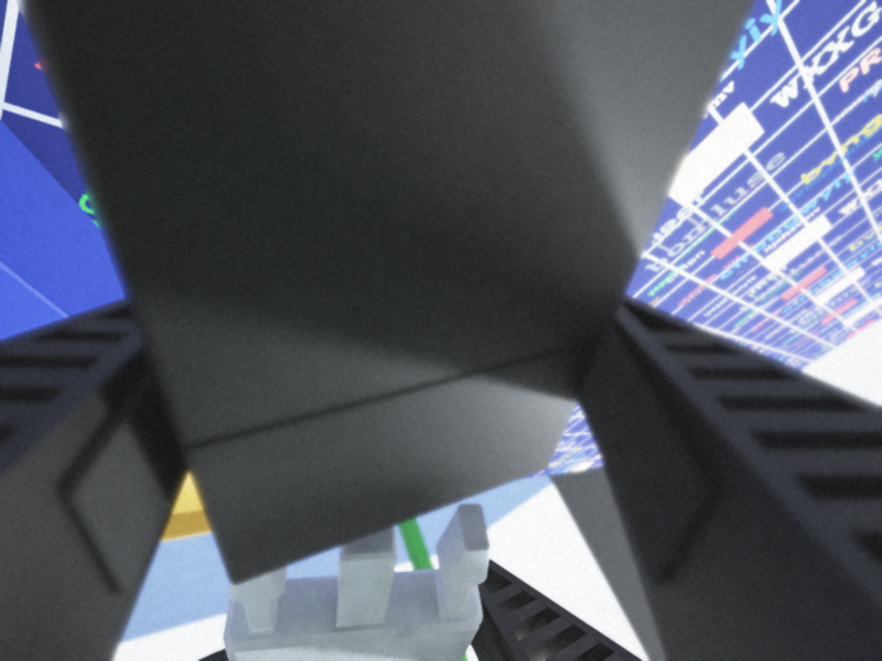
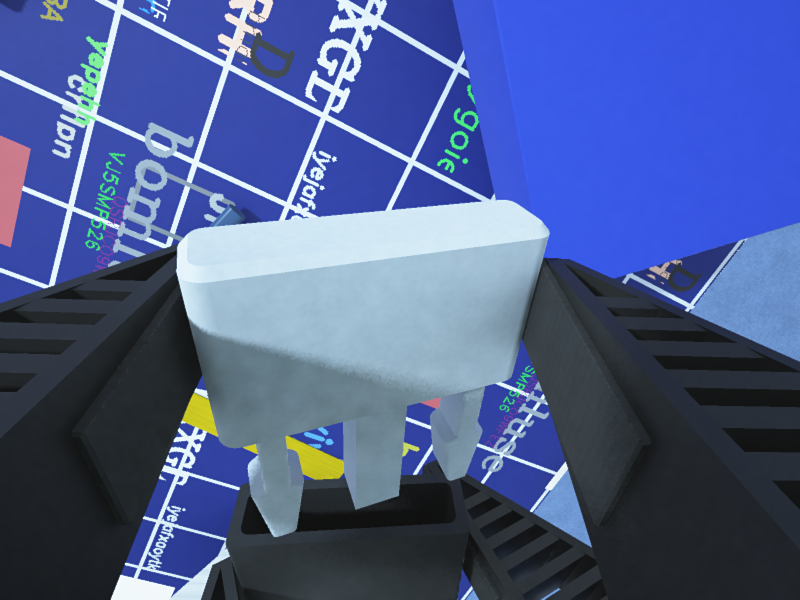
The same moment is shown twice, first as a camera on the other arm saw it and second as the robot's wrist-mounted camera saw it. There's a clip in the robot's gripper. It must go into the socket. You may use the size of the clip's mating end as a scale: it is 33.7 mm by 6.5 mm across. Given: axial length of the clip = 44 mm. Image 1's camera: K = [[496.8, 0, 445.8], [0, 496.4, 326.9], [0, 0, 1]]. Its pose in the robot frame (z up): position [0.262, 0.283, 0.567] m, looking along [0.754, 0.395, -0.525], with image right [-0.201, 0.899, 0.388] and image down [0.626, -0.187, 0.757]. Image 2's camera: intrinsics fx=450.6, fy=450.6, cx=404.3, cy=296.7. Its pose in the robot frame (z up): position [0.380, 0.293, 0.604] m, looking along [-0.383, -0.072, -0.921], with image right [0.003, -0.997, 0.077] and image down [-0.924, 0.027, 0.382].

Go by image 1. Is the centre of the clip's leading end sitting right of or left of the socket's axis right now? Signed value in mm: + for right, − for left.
-3
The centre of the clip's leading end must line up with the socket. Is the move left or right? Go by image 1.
right
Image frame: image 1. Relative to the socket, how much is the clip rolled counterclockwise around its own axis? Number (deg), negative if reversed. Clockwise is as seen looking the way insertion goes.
17
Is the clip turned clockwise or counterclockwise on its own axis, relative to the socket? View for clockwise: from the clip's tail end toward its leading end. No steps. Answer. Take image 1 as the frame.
counterclockwise
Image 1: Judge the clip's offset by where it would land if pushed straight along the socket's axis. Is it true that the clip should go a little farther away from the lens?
Yes
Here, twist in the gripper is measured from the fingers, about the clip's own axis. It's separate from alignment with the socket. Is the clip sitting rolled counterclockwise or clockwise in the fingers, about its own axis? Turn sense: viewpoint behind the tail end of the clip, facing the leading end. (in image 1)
counterclockwise
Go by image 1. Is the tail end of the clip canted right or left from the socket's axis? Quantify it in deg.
left, 2°
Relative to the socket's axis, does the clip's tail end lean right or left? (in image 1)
left
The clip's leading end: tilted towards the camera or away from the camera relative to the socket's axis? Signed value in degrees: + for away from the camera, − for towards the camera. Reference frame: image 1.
1
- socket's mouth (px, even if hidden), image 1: (395, 478)
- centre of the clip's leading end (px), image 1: (368, 531)
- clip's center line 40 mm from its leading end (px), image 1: (354, 650)
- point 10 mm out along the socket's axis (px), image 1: (390, 521)
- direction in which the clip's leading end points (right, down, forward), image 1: [0.16, -0.77, -0.62]
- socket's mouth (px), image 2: (350, 507)
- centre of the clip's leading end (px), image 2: (370, 485)
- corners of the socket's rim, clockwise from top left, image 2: (249, 492), (450, 481), (457, 522), (238, 535)
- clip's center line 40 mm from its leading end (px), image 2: (378, 259)
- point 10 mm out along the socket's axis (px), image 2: (347, 469)
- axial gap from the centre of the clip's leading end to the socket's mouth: 8 mm
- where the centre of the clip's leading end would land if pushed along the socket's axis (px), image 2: (371, 513)
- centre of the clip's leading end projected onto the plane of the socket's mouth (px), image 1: (370, 498)
